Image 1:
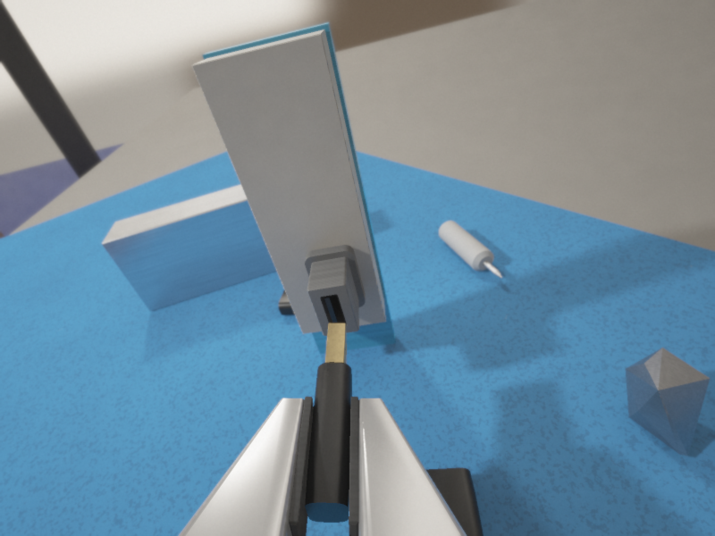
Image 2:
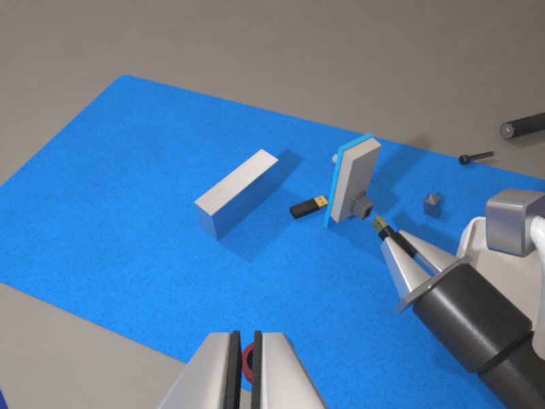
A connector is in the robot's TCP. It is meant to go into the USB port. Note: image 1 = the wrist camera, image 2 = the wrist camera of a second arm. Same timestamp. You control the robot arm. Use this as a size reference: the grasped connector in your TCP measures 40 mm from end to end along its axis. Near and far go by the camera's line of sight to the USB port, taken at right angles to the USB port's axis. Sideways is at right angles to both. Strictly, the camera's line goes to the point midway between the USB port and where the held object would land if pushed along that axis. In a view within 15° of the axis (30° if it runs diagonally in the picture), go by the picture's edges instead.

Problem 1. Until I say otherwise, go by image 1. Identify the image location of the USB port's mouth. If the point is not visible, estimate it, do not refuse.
[333, 312]

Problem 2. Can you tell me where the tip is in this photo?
[337, 336]

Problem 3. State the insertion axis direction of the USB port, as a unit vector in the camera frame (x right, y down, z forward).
[0.00, -0.59, 0.81]

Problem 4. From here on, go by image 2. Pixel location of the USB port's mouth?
[367, 212]

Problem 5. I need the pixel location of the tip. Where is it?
[374, 219]

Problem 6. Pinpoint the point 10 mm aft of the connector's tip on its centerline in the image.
[381, 228]

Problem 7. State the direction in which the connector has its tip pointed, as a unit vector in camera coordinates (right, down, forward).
[-0.51, -0.76, 0.40]

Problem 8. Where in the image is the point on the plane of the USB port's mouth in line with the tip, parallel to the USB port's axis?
[368, 212]

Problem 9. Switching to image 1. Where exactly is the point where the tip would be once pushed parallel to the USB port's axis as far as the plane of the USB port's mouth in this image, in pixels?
[339, 314]

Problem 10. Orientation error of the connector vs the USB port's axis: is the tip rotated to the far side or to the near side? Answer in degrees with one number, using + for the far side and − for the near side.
-8

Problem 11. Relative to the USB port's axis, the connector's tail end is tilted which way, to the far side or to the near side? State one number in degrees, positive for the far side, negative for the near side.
8

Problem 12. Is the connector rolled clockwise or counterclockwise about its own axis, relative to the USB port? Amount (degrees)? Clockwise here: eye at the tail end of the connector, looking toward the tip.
Clockwise, 12 degrees

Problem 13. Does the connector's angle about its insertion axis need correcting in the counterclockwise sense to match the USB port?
Yes.

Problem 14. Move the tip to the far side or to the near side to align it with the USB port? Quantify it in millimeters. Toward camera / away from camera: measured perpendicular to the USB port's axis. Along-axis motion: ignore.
Near side, 0.8 mm

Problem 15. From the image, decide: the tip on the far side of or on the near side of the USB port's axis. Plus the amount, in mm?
Far side, 0.8 mm

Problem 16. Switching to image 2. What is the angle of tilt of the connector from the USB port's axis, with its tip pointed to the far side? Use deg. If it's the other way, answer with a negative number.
-5

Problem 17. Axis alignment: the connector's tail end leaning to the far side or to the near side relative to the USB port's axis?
Far side

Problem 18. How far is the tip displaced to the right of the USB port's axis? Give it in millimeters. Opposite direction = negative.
0.3
